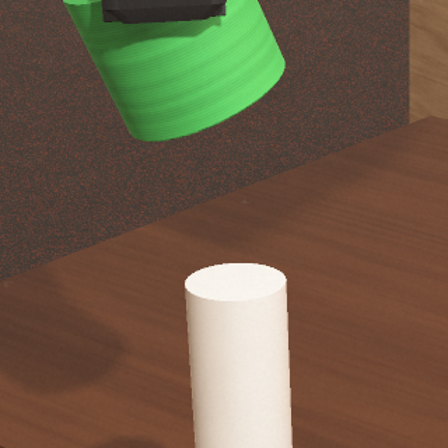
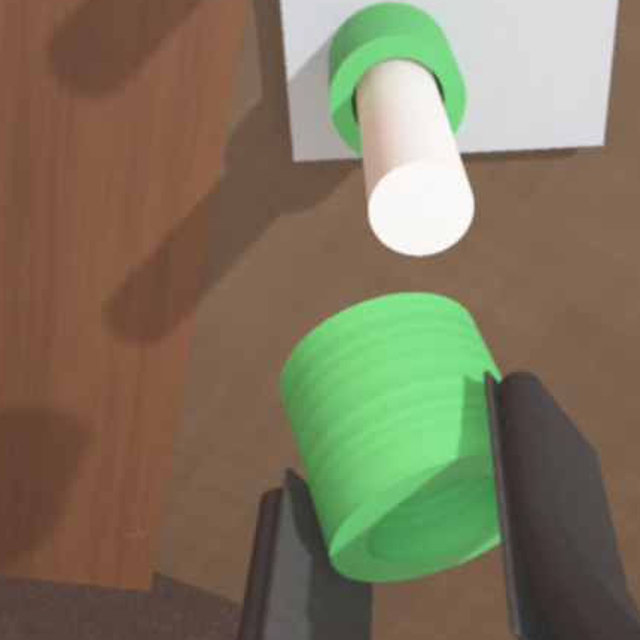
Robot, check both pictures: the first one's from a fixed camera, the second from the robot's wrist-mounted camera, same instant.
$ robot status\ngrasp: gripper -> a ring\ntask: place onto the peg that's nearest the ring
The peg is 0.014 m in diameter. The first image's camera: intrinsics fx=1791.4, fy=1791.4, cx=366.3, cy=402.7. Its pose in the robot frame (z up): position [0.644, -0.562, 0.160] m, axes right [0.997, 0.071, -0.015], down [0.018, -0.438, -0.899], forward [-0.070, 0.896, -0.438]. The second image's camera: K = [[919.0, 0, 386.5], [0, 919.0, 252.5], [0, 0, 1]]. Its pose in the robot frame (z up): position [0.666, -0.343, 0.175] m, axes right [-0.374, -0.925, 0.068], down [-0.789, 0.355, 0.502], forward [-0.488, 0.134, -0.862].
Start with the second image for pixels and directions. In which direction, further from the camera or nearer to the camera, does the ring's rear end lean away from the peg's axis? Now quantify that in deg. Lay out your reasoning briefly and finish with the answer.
If it were straight, the ring would be seen about 37° from end-on
It's seen about 56° from end-on
Its rear end leans 56 - 37 = 19° further from the camera, so its leading end points nearer to the camera
Answer: 19° further
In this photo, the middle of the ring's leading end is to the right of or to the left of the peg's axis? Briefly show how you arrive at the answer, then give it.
Leading end at [379, 361], peg at [421, 209]
Gap along the axis ≈ 23.5 mm
Pushed straight on, it lands at [368, 258]
Its miss has a component of 59.4 px to the left
Scale that way ≈ 7.4 px/mm
Offset = 59.4 / 7.4 = 8.0 mm
Answer: left
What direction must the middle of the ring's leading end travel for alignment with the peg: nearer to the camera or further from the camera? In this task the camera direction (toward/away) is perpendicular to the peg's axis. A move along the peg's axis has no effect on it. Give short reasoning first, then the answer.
The second image: leading end at [379, 361], peg at [421, 209]
The first image: leading end at [207, 97], peg at [235, 281]
Let g be the gap along the axis, d the offset away from the second image's camera, and s the offset to the right in the second image
s ≈ -8.0 mm
In the second image it looks 16.0 mm out along the axis: 0.47 g + 0.88 d + 0.06 s = 16.0
In the first image it looks 25.4 mm out along the axis: 0.93 g + 0.15 d - 0.34 s = 25.4
Solving: g = 23.4 mm, d = 6.2 mm
Answer: nearer
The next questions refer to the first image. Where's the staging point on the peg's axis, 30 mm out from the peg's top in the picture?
[224, 69]
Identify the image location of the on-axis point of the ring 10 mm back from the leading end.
[176, 32]
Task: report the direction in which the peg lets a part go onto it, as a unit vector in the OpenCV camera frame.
[0.01, 0.90, 0.44]
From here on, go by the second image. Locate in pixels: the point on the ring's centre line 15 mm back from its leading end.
[423, 472]
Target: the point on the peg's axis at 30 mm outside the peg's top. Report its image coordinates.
[449, 341]
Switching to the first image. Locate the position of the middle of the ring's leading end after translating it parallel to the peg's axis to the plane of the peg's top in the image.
[216, 256]
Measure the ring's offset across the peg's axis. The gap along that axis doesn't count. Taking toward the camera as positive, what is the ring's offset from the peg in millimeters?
-9.8 mm
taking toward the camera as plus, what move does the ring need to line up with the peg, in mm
+9.8 mm
